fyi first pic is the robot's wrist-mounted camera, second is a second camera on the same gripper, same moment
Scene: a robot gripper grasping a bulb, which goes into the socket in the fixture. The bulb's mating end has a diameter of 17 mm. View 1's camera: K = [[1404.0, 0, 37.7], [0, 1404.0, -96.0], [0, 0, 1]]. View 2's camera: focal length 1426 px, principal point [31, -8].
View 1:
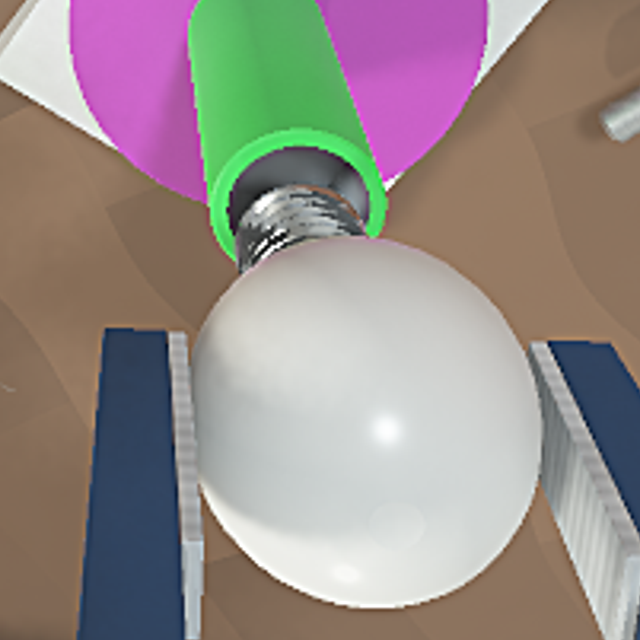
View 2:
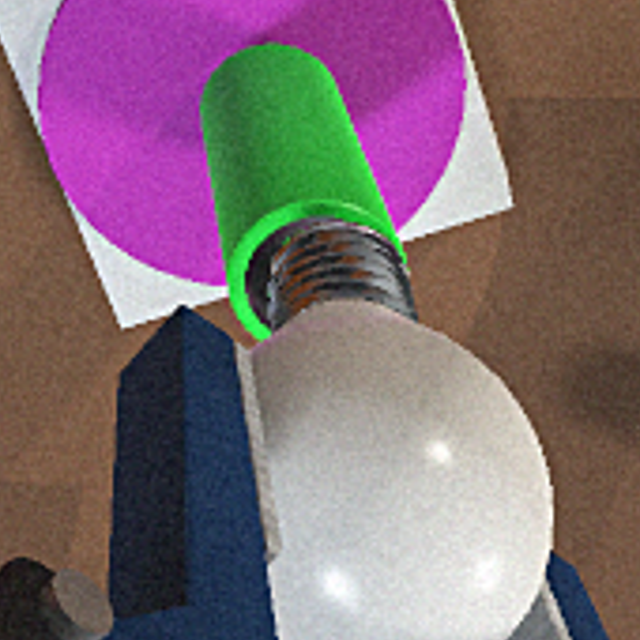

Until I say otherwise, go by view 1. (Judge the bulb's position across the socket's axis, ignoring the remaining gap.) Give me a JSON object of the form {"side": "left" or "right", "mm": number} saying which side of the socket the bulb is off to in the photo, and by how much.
{"side": "left", "mm": 0.8}

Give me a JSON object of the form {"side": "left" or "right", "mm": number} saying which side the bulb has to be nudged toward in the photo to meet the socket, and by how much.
{"side": "right", "mm": 0.8}

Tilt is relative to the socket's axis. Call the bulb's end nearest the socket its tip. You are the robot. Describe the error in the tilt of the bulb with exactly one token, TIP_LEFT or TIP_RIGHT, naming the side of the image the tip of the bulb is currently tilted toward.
TIP_LEFT

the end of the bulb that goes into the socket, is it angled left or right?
left

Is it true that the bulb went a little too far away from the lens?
Yes

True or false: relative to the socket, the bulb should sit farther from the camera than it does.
False

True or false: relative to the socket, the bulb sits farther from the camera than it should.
True

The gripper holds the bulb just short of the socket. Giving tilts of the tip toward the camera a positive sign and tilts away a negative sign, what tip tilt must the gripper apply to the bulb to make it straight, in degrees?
+5°

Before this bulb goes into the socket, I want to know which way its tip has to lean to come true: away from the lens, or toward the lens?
Toward the lens

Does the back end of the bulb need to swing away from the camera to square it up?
Yes
